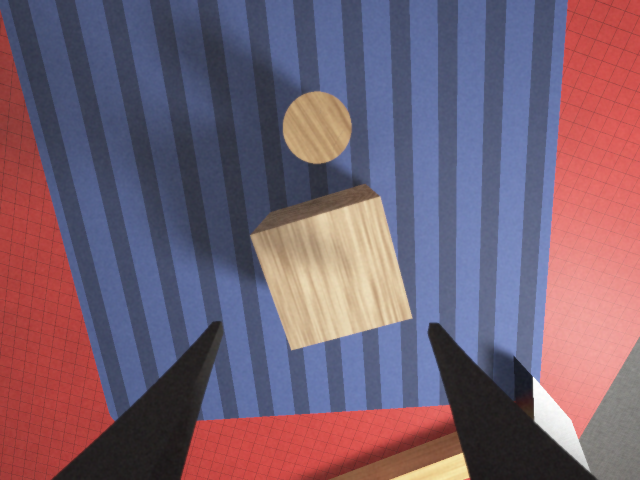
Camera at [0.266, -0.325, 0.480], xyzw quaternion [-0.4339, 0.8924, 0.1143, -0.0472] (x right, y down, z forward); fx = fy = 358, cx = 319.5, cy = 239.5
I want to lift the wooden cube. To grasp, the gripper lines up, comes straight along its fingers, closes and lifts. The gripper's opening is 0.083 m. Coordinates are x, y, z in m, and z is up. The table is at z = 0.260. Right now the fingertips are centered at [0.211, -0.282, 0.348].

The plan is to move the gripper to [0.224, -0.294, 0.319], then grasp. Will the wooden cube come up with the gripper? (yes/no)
yes
